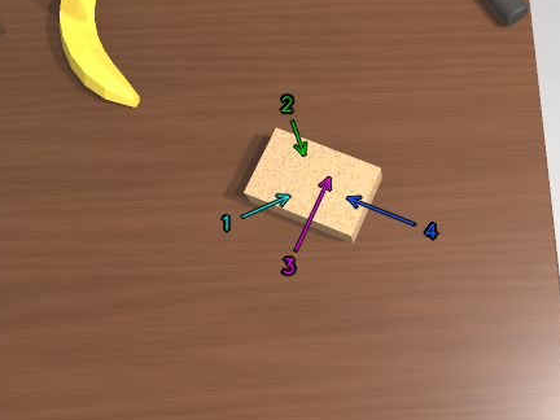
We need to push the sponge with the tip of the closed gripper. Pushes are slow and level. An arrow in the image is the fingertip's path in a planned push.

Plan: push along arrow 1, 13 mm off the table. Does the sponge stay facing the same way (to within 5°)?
No.
